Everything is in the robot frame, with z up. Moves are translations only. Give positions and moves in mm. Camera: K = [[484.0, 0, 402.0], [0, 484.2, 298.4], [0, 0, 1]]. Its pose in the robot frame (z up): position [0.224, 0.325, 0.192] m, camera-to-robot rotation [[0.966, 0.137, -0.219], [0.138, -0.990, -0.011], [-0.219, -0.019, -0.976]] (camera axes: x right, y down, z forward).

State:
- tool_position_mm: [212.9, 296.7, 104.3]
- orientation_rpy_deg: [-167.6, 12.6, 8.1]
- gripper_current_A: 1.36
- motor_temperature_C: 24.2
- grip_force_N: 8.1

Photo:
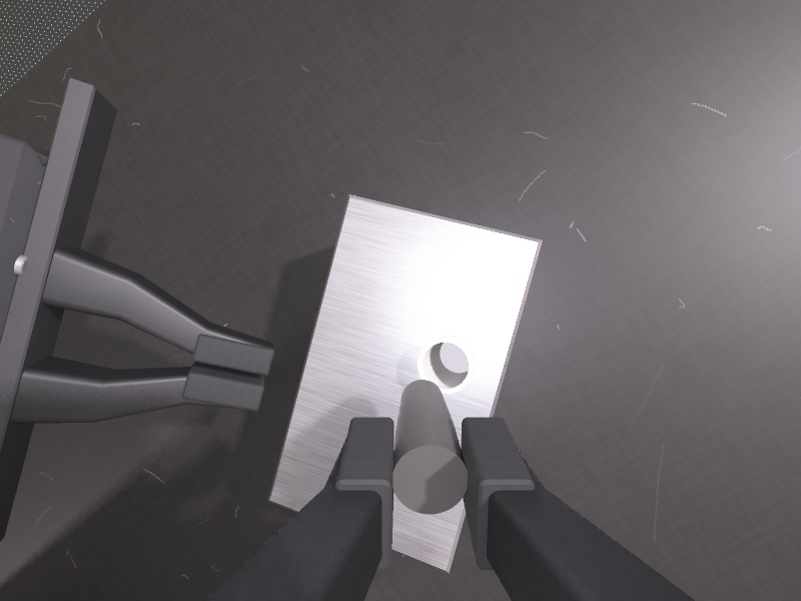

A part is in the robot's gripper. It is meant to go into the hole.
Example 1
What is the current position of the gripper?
[212.9, 296.7, 104.3]
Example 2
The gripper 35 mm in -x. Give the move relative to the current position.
[-35.0, 0.0, 0.0]
